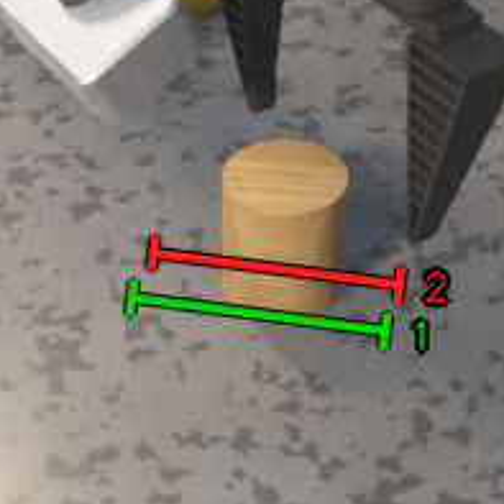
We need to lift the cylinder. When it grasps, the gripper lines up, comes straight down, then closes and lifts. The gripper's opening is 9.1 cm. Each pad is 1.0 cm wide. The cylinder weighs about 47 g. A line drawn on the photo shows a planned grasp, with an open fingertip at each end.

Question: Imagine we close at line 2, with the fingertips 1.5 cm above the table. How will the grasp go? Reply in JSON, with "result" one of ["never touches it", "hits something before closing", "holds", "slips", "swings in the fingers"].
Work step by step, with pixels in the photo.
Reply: Open fingertips: (153, 253) and (399, 284)
Way in: clear.
The fingers overlap it by 3.5 cm from their tips.
Width at the pads: 4.2 cm
Once gripped, the pads press on it about 15° from head-on.
Weight: about 47 g
Center of mass: (283, 231), 1.0 cm horizontally from the middle of where it's gripped
The pads can hold that.
Answer: {"result": "holds"}
